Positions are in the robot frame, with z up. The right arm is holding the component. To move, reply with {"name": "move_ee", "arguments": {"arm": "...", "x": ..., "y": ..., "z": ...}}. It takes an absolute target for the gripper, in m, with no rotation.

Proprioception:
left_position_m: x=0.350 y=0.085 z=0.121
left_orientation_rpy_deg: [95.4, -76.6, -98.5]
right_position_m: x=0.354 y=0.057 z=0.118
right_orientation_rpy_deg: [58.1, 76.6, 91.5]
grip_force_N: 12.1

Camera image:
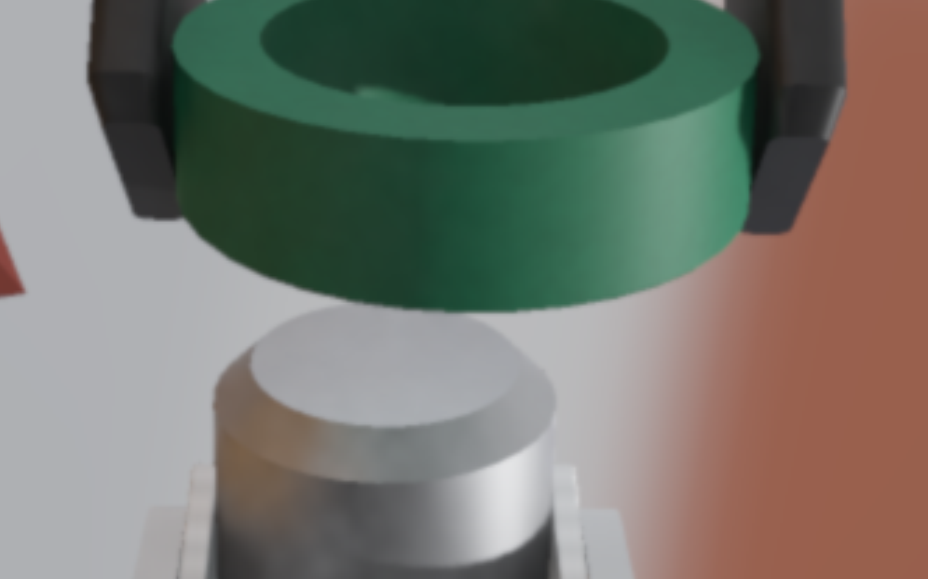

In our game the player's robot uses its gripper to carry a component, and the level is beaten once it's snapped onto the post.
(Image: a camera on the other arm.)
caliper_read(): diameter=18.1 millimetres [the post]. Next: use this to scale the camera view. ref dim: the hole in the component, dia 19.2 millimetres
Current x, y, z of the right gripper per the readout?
x=0.354 y=0.057 z=0.118
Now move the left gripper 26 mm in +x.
{"name": "move_ee", "arguments": {"arm": "left", "x": 0.376, "y": 0.085, "z": 0.121}}
